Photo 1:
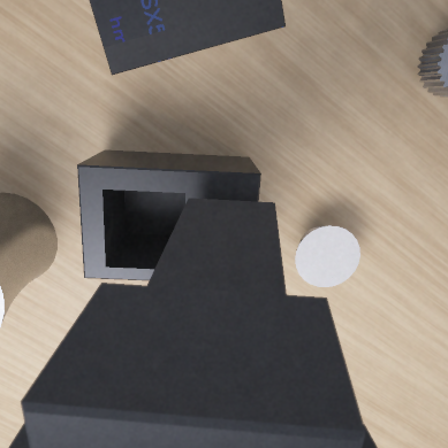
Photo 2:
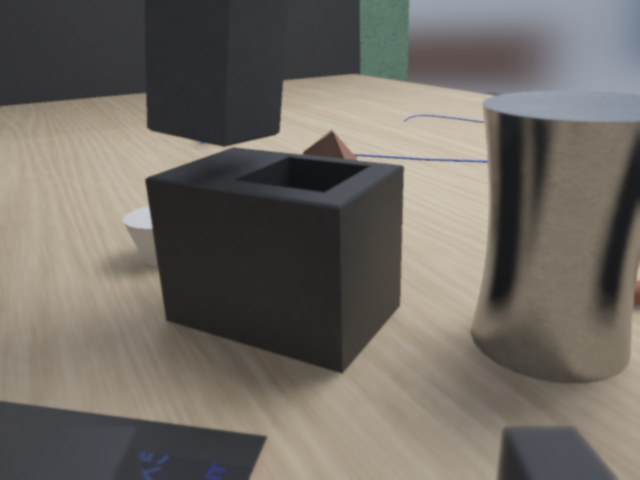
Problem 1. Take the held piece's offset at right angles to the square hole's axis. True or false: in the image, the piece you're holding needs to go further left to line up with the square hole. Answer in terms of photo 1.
True
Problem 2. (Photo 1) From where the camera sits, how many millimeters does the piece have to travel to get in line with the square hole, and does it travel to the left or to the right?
37 mm, to the left
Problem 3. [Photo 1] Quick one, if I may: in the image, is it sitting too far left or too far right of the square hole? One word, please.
right
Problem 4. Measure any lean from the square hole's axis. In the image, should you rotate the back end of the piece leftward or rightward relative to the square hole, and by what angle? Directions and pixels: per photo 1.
Rightward, 5°
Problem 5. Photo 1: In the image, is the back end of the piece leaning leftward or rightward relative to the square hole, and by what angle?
Leftward, 5°
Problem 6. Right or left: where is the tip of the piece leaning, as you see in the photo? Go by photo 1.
right
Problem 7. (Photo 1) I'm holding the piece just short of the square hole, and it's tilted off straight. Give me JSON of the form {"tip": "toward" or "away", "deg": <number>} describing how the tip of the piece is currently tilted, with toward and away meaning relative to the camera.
{"tip": "toward", "deg": 5}
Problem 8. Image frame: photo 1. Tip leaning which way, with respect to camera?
Toward the camera.
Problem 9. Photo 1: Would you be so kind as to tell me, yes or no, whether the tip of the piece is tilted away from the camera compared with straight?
No
